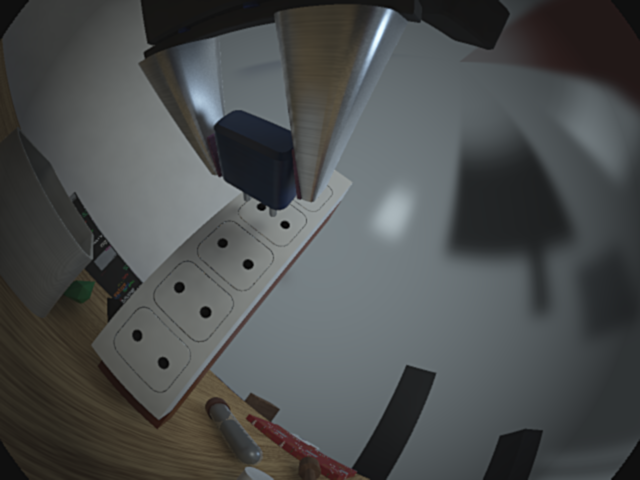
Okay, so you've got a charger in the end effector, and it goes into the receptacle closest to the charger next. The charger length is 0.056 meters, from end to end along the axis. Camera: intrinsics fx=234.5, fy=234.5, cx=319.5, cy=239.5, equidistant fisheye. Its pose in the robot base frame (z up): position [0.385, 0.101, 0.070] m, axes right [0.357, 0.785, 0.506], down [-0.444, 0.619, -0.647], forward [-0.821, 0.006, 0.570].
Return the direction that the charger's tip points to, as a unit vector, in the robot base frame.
[-0.98, 0.14, 0.12]
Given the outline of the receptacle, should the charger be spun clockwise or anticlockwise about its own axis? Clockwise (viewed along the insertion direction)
Clockwise
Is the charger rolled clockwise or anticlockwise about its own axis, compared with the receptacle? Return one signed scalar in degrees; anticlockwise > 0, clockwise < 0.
4
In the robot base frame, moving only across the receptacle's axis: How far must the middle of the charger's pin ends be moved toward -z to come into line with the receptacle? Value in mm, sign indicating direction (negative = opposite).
-5.5
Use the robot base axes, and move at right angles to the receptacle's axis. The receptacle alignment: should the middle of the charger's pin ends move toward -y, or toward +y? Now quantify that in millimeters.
+y, 7.3 mm
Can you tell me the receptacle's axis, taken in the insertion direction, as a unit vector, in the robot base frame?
[-1.00, 0.05, 0.00]
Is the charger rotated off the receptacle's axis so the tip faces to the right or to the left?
Right
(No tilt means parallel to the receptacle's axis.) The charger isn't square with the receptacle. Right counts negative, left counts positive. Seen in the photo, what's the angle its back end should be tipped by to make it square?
-8°
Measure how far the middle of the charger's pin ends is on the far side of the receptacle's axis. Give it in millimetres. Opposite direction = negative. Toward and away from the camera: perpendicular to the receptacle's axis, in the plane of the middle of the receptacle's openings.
-1.3
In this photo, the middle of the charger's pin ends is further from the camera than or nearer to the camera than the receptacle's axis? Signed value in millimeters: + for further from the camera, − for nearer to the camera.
-1.3
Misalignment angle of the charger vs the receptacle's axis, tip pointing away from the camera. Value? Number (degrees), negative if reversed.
3
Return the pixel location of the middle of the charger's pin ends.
[259, 206]
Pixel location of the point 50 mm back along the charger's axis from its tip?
[257, 138]
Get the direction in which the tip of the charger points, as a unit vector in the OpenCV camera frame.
[-0.18, 0.45, 0.88]
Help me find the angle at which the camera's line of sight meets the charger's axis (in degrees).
35 degrees
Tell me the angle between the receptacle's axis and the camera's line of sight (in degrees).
35 degrees
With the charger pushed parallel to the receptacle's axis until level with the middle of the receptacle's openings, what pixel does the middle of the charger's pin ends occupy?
[258, 214]
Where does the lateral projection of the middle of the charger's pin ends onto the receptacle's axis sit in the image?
[275, 208]
